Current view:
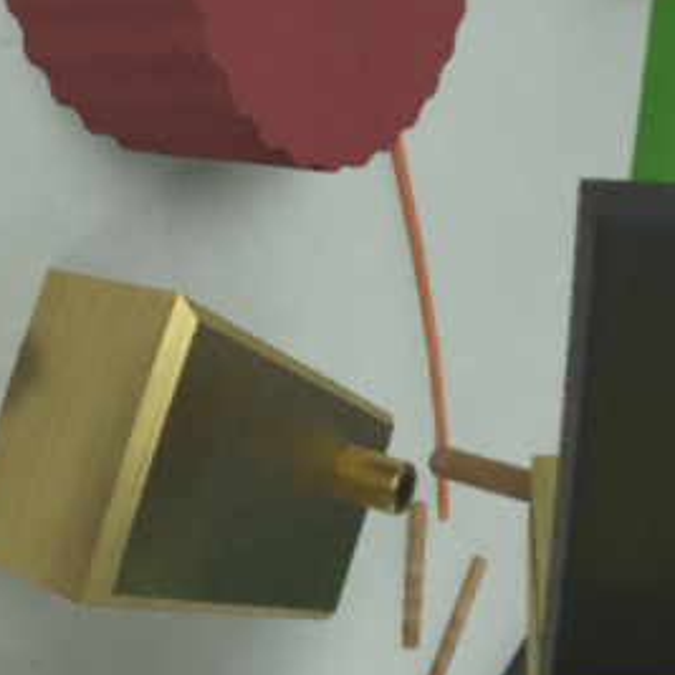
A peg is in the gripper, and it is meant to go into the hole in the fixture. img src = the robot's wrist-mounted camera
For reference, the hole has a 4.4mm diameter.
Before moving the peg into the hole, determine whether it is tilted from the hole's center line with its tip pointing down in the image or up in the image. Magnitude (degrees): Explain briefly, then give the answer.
Tip at (433, 459)
10 mm back along its center line: (505, 479)
If it were straight, that would be at (505, 479)
The difference has a component of 0.2 px up in the image
At about 8.06 px/mm, that's 0.2 / 8.06 = 0.0 mm
Its back end leans asin(0.0 / 10) = 0° that way
=> 0°
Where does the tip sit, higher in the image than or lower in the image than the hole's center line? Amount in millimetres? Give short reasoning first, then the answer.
Tip at (433, 459), hole at (405, 489)
Gap along the axis ≈ 2.9 mm
Pushed straight in, it lands at (413, 453)
Its miss has a component of 37.2 px up in the image
Scale that way ≈ 7.74 px/mm
Offset = 37.2 / 7.74 = 4.8 mm
=> higher, 4.8 mm
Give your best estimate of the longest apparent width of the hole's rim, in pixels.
34 px
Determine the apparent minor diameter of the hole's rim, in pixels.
13 px
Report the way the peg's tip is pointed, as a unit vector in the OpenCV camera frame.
[-0.89, -0.28, 0.37]
